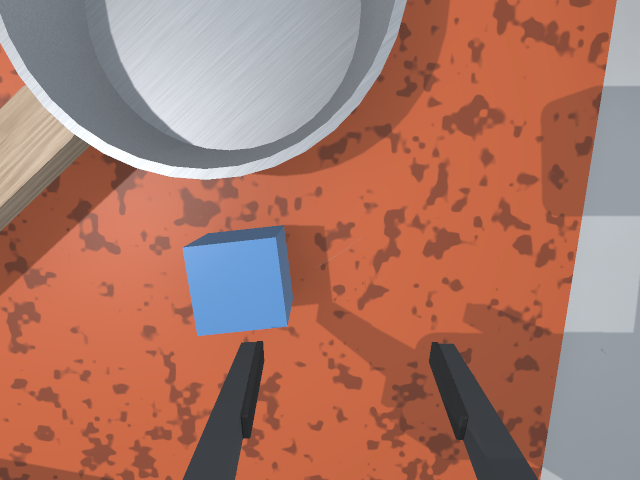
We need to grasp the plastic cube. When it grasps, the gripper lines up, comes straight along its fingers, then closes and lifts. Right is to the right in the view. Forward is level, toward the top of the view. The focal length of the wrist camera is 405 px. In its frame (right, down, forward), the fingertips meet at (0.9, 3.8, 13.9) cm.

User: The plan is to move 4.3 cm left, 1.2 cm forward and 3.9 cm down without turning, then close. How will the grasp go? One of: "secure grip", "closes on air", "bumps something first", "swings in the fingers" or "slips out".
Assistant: secure grip

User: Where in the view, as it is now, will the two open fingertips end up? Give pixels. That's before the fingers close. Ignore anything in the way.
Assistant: (175, 284) and (307, 285)

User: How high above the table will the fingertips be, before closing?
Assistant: 0.9 cm

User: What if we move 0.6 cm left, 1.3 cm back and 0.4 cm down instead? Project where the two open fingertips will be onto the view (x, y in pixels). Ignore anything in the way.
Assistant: (249, 379) and (409, 380)
